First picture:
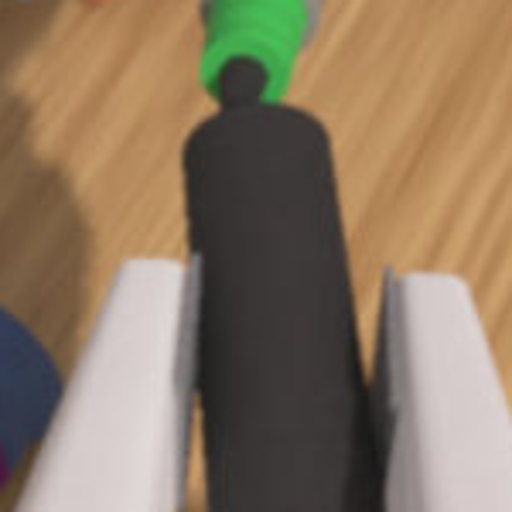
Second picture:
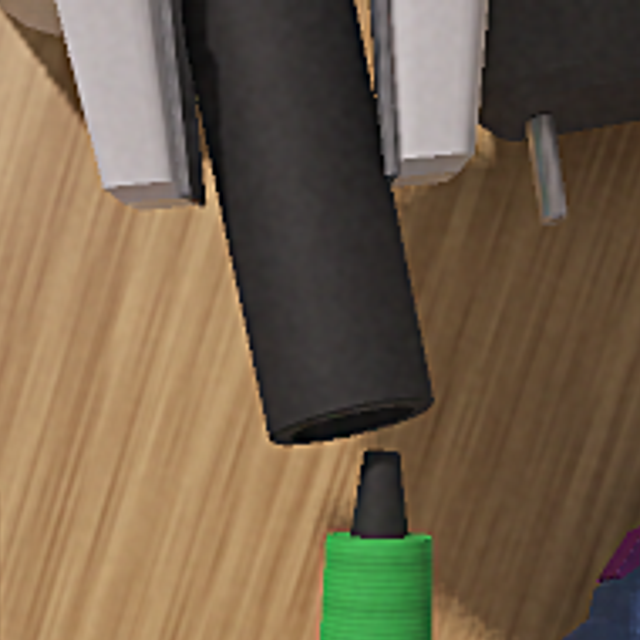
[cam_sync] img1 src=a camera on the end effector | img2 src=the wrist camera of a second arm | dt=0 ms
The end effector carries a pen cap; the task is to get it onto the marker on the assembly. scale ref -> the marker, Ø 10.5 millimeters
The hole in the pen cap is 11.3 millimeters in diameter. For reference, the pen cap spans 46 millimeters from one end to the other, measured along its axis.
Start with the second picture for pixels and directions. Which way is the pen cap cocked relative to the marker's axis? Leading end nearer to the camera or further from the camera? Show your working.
If it were straight, the pen cap would be seen about 89° from end-on
It's seen about 99° from end-on
Its tail end leans 99 - 89 = 10° further from the camera, so its leading end points nearer to the camera
So: nearer
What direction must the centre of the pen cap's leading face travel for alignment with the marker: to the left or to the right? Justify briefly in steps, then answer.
Leading end at (351, 424), marker at (381, 451)
Gap along the axis ≈ 2.2 mm
Pushed straight on, it lands at (351, 450)
Its miss has a component of 30.2 px to the left
Scale that way ≈ 11.34 px/mm
Offset = 30.2 / 11.34 = 2.7 mm
So: right
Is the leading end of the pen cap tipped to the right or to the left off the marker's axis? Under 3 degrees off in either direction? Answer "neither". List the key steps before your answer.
Leading end at (351, 424)
30 mm back along its center line: (280, 74)
If it were straight, that would be at (359, 43)
The difference has a component of 81.3 px to the left
At about 11.9 px/mm, that's 81.3 / 11.9 = 6.8 mm
Its tail end leans asin(6.8 / 30) = 13° that way, so its leading end points to the right
So: right
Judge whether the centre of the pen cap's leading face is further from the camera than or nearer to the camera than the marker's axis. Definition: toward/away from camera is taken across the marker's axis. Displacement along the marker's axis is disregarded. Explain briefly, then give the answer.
The second picture: leading end at (351, 424), marker at (381, 451)
The first picture: leading end at (256, 151), marker at (233, 119)
Let g be the gap along the axis, d the offset away from the second picture's camera, and s the offset to the right in the second picture
s ≈ -2.7 mm
In the second picture it looks 2.3 mm out along the axis: 1.0 g + 0.03 d = 2.3
In the first picture it looks 2.5 mm out along the axis: 0.63 g + 0.77 d + 0.11 s = 2.5
Solving: g = 2.2 mm, d = 1.8 mm
So: further
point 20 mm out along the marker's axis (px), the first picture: (200, 257)
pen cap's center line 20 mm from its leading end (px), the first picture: (274, 318)
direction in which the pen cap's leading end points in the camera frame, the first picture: [-0.06, -0.84, 0.54]
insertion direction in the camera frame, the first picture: [0.16, -0.73, 0.67]
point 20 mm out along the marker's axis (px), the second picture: (388, 202)
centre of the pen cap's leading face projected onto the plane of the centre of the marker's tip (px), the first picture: (259, 137)
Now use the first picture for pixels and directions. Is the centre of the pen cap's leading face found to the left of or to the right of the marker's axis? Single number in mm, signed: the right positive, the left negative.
+2.9
